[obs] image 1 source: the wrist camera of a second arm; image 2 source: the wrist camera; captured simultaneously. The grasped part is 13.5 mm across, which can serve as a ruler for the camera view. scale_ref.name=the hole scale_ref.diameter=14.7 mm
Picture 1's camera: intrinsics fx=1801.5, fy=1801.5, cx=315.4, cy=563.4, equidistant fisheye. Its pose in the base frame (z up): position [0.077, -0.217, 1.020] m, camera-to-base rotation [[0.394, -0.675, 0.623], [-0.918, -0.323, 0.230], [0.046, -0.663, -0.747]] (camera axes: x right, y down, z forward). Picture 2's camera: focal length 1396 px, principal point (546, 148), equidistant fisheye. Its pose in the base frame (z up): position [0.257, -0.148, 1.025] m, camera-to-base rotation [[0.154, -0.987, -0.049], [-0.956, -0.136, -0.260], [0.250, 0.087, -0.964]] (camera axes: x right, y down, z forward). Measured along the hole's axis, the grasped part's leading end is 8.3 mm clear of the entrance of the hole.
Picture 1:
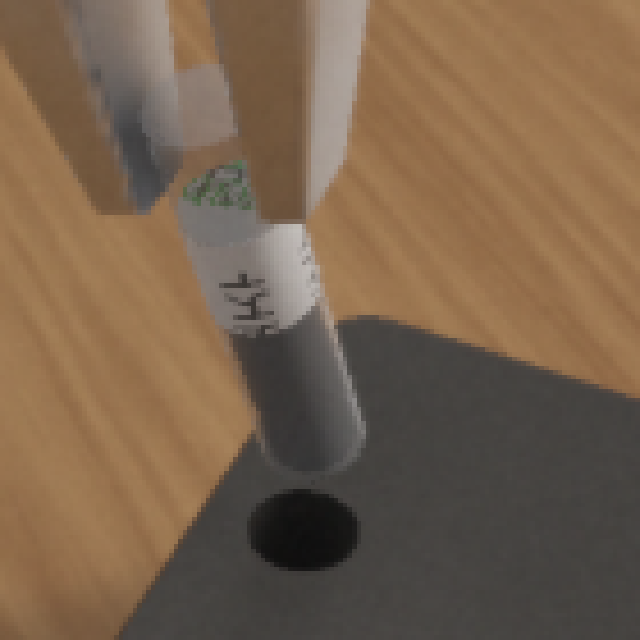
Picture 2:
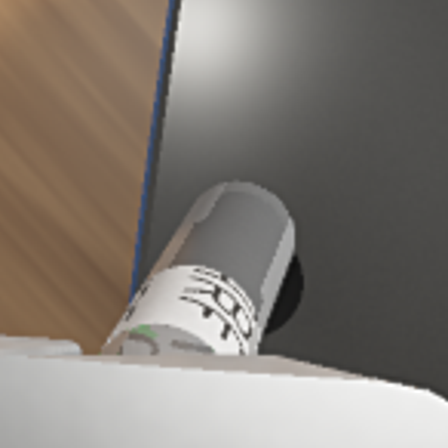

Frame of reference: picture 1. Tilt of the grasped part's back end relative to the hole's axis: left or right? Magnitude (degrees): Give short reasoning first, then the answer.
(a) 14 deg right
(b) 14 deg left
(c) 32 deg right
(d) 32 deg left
Tip at (315, 443)
50 mm back along its center line: (222, 168)
If it were straight, that would be at (335, 125)
The difference has a component of 109.0 px left
At about 9.08 px/mm, that's 109.0 / 9.08 = 12.0 mm
Its back end leans asin(12.0 / 50) = 14° that way, so its tip points right
=> b
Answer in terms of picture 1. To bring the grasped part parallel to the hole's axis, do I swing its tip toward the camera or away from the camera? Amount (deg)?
8 deg toward
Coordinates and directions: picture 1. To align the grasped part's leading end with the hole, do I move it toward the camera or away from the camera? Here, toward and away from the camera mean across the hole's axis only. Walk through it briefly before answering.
Tip at (315, 443), hole at (303, 530)
Gap along the axis ≈ 8.3 mm
Pushed straight in, it lands at (312, 488)
Its miss has a component of 42.6 px away from the camera
Scale that way ≈ 5.52 px/mm
Offset = 42.6 / 5.52 = 7.7 mm
=> toward
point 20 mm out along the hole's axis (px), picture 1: (310, 419)
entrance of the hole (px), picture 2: (246, 282)
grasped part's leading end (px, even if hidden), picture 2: (241, 232)
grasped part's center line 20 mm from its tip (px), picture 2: (211, 293)
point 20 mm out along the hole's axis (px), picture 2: (254, 314)
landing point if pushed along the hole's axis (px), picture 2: (239, 222)
